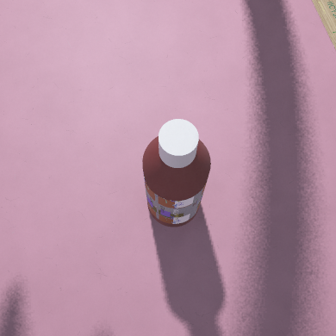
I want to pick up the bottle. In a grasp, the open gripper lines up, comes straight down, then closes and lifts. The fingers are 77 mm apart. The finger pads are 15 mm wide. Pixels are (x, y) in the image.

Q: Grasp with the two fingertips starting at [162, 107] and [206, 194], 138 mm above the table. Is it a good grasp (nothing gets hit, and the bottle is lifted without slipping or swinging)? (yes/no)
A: yes
